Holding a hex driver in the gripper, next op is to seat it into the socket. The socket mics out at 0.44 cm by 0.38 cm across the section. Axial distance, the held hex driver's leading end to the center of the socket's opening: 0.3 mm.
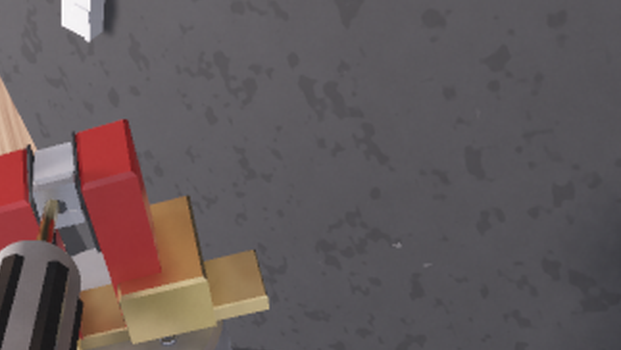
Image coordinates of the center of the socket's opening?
[58, 207]
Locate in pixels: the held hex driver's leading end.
[52, 205]
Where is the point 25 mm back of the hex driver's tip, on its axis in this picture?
[40, 257]
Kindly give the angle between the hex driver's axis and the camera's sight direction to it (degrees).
27
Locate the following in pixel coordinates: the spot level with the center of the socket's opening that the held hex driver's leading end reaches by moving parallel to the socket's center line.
[52, 204]
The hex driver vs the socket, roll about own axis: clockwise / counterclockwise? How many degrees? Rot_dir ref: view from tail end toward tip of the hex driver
Hard to tell from this view: somewhere between 26° clockwise and 7° counterclockwise. I'd look again from closer, or from another side.
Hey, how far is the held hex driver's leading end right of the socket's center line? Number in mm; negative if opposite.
-2
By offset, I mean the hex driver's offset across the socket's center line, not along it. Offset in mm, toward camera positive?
1 mm
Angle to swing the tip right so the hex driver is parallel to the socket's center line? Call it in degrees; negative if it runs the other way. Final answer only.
-6
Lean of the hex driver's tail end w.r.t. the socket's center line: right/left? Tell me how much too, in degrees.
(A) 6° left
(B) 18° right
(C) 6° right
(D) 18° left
A
